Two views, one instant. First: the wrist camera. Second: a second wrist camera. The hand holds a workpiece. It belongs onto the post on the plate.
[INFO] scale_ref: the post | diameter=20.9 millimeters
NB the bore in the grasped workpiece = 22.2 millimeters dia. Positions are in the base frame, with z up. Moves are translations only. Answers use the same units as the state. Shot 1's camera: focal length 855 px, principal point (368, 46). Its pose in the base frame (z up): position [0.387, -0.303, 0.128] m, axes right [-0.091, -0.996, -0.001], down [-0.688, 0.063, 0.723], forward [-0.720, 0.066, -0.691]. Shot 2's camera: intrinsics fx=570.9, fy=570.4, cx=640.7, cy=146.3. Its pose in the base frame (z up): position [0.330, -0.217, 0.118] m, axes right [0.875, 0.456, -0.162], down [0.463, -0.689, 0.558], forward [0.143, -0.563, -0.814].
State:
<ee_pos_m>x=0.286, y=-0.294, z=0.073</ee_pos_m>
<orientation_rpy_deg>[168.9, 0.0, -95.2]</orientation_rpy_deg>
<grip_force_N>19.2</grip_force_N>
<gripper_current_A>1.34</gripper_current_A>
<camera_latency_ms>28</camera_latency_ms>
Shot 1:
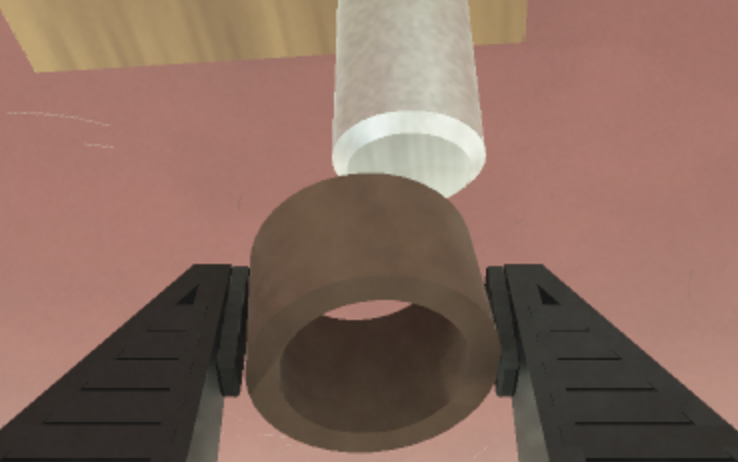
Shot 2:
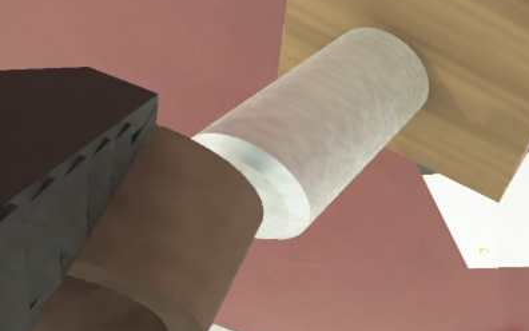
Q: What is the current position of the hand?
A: x=0.286, y=-0.294, z=0.073
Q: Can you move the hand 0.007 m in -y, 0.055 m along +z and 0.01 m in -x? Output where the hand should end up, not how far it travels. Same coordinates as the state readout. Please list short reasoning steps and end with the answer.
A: Now at x=0.286, y=-0.294, z=0.073
Move by x=-0.010, y=-0.007, z=0.055
x: 0.286 - 0.010 = 0.276
y: -0.294 - 0.007 = -0.301
z: 0.073 + 0.055 = 0.128
Answer: x=0.276, y=-0.301, z=0.128
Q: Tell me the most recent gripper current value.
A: 1.34 A
